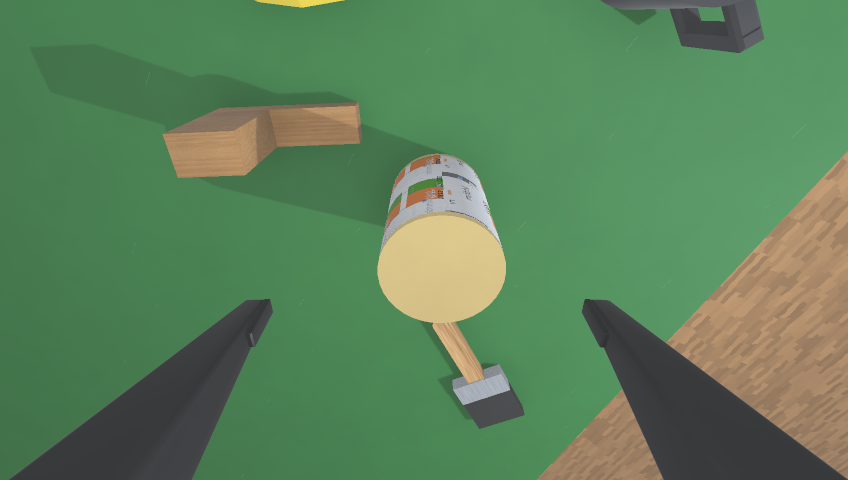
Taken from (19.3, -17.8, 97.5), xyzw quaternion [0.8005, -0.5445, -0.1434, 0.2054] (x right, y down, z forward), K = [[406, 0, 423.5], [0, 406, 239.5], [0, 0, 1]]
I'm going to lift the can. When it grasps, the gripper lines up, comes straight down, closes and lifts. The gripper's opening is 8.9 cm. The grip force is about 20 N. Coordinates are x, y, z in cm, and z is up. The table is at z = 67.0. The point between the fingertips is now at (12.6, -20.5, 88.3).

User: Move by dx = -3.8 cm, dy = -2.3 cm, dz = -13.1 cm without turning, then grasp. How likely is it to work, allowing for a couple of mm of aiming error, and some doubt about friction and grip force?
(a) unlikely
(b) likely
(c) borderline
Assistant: c

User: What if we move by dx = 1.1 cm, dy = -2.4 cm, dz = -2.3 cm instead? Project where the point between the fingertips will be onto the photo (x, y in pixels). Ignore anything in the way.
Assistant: (504, 260)

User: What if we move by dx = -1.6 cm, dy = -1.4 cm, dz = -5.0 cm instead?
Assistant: (444, 268)
